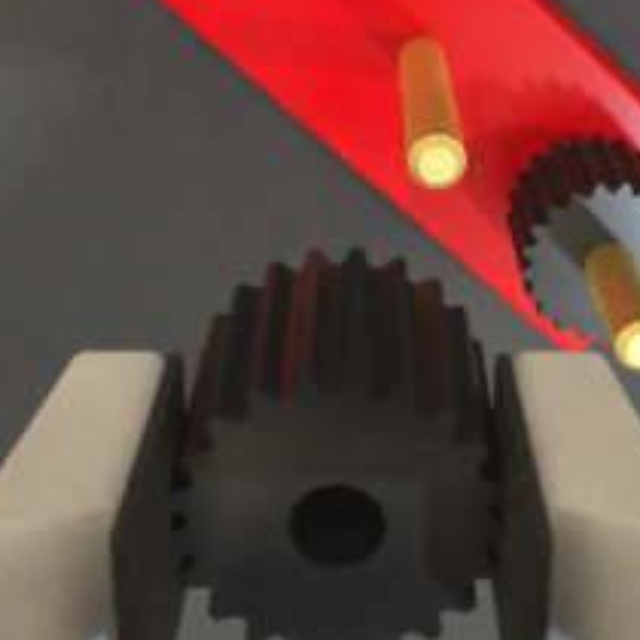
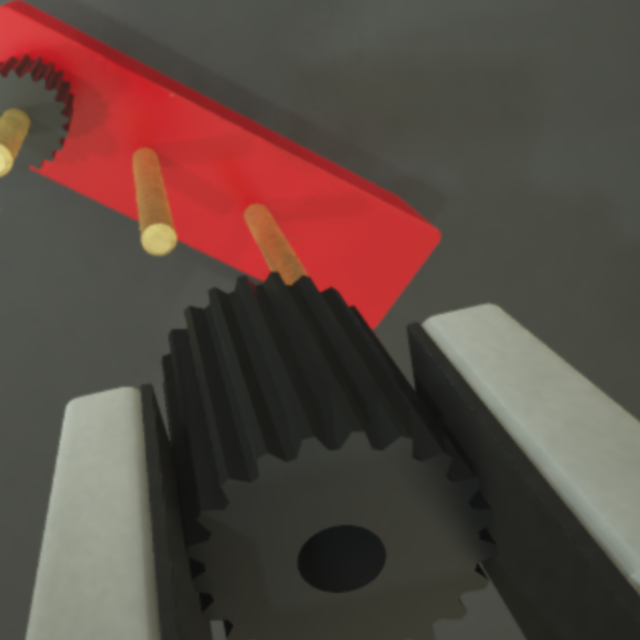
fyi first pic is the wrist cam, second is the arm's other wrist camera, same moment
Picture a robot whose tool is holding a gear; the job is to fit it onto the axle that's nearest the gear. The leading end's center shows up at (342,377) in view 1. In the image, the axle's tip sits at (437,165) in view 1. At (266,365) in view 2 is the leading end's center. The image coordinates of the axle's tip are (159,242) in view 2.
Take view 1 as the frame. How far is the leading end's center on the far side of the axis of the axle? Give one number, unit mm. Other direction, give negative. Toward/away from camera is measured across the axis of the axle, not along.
4.0
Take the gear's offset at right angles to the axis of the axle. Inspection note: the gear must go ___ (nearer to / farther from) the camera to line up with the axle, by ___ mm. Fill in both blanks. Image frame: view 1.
Nearer to, 4.0 mm
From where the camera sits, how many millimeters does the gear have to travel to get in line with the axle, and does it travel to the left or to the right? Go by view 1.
10.8 mm, to the right
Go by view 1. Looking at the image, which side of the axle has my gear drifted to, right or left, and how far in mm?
Left, 10.8 mm
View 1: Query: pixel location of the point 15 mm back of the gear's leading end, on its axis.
(339,471)
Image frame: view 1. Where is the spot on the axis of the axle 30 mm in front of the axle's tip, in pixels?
(453,270)
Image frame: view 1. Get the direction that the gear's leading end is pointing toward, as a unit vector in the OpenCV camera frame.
[0.00, -0.38, 0.93]
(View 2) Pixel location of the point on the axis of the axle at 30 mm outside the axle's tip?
(177,345)
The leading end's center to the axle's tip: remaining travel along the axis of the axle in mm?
42.7 mm
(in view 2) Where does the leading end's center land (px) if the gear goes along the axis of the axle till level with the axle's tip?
(206,209)
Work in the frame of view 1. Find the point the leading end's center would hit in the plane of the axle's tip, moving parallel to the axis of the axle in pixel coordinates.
(348,201)
